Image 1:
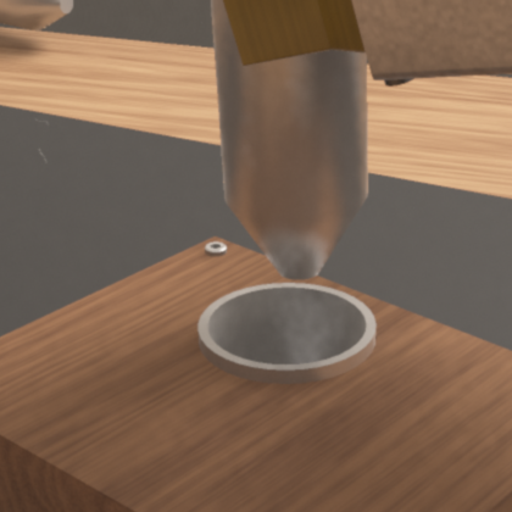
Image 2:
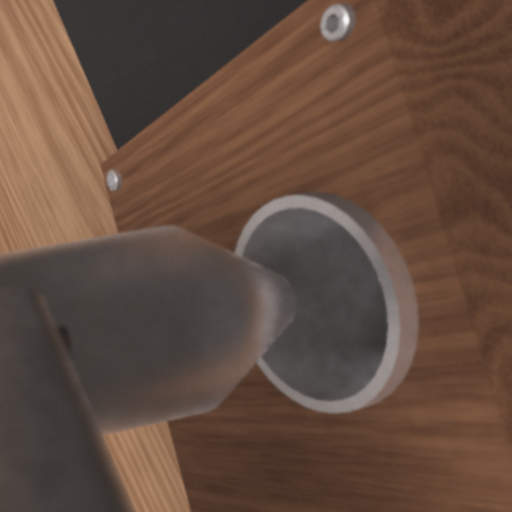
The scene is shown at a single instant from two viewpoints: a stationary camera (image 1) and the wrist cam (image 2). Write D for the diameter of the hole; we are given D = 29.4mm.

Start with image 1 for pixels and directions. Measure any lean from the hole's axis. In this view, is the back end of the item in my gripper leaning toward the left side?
Yes
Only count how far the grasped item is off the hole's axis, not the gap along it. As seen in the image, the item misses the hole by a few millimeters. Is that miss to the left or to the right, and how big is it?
To the right, 2.3 mm
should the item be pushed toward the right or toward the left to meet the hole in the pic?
toward the left
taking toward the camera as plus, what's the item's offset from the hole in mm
-5.3 mm
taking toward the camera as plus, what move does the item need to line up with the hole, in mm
+5.3 mm
